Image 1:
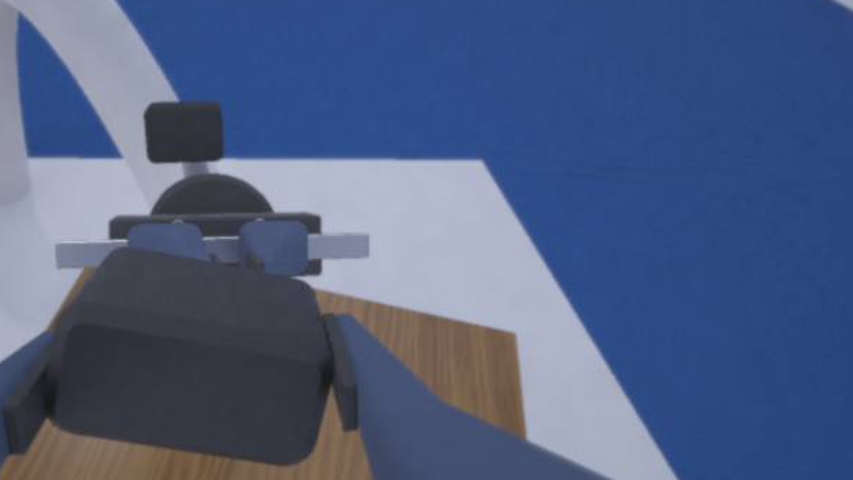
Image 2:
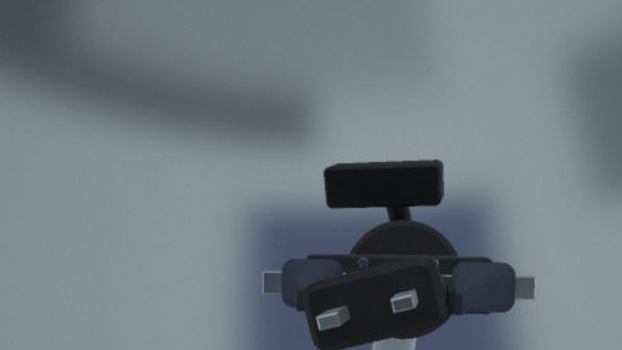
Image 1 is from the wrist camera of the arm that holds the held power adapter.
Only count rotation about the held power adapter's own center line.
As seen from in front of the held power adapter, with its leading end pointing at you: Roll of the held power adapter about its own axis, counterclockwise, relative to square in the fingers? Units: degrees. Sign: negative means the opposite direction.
14.7
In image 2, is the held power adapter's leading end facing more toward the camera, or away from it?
toward
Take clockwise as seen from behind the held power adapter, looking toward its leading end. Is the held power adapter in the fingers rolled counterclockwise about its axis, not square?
no
